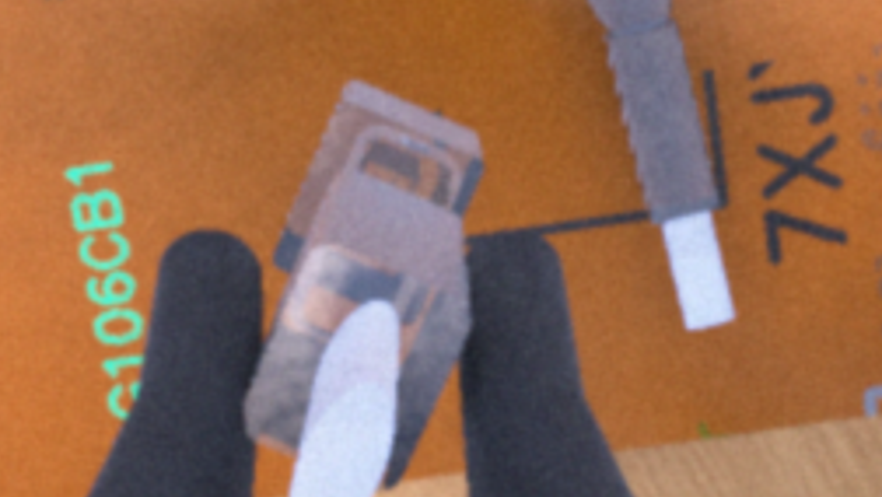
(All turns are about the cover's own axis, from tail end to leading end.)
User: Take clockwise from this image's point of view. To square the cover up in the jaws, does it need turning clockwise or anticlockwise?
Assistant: anticlockwise
